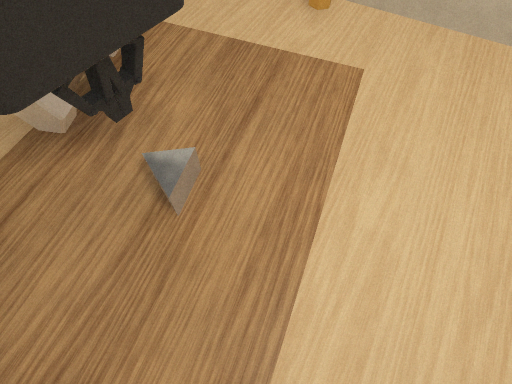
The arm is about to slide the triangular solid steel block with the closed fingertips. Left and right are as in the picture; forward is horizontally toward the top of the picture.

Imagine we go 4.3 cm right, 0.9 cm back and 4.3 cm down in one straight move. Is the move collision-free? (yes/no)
no
